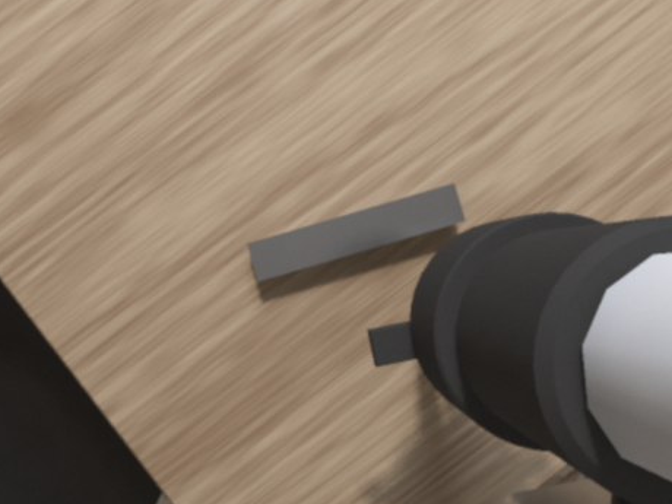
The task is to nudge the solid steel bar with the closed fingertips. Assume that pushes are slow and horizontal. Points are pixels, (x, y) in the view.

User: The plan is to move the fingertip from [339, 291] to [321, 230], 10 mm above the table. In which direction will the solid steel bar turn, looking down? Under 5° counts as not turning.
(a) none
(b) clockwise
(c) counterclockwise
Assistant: b
